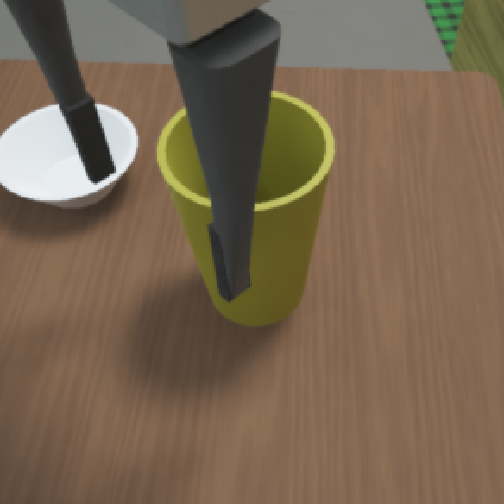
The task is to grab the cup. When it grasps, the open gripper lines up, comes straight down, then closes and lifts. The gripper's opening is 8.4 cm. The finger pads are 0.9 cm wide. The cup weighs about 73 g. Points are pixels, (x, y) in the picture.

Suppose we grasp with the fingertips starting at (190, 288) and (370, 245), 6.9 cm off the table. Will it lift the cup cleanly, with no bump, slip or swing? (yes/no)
no
